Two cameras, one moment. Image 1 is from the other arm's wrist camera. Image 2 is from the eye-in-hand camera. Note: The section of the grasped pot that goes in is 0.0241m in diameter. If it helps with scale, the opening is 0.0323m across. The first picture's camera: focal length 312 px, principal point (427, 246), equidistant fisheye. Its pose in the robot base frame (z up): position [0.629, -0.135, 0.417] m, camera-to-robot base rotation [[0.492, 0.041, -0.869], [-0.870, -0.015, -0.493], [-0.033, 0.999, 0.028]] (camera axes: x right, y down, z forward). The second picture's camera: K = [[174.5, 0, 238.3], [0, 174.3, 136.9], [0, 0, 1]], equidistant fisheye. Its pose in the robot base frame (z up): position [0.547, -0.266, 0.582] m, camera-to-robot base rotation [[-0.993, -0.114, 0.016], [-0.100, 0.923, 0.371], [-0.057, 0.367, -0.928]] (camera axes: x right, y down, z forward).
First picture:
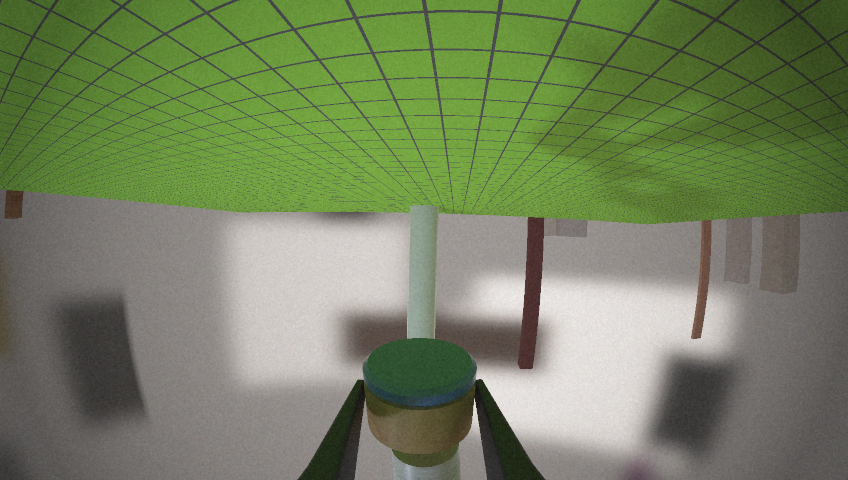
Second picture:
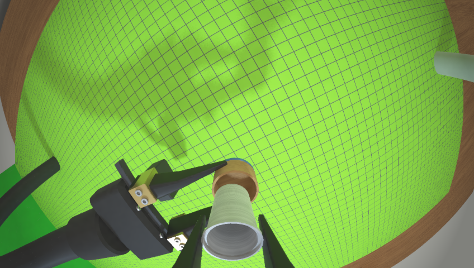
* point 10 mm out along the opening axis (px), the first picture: (420, 438)
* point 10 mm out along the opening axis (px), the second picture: (235, 198)
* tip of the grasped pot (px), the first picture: (425, 442)
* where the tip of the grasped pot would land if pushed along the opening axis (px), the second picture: (231, 190)

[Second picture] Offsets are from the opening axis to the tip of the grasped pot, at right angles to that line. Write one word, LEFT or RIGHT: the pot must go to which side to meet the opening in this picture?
RIGHT

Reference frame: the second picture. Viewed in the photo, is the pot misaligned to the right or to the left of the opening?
Left
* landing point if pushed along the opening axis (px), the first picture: (425, 422)
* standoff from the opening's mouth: 10.4 mm
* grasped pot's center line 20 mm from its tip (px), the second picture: (232, 216)
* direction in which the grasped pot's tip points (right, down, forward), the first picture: [-0.05, -0.99, -0.16]
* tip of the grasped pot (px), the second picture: (232, 198)
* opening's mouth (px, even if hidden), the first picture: (420, 418)

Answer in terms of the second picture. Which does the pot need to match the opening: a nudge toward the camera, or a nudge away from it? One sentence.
It needs a nudge away from the camera.

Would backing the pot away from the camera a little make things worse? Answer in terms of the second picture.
No
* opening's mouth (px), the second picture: (235, 190)

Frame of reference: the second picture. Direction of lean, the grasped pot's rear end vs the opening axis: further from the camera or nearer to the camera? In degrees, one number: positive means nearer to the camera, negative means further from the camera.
3

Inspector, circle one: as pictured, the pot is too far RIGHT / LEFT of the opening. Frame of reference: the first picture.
Right

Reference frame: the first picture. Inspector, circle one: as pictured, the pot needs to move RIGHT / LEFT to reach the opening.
Left
